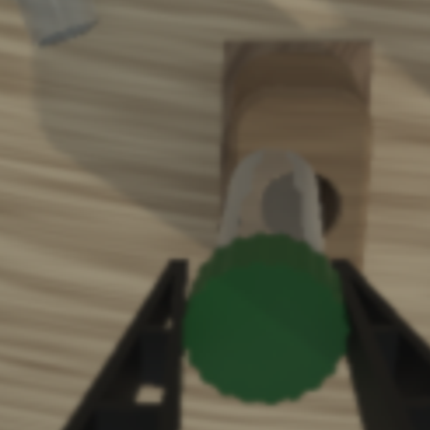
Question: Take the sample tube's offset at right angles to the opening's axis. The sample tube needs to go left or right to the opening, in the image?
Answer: Right
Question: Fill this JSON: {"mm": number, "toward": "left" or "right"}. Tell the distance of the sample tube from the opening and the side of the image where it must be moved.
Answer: {"mm": 5.3, "toward": "right"}
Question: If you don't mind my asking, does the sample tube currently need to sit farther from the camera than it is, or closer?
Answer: farther
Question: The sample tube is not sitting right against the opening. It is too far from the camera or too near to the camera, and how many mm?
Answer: Too near to the camera, by 14.6 mm.
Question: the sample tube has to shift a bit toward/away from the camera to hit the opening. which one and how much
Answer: away, 14.6 mm
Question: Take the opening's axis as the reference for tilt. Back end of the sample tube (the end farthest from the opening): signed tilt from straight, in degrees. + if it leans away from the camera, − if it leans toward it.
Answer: -6°
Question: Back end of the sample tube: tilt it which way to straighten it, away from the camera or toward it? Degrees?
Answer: Away from the camera, 6°
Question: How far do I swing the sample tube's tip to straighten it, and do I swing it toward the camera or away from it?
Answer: 6°, toward the camera
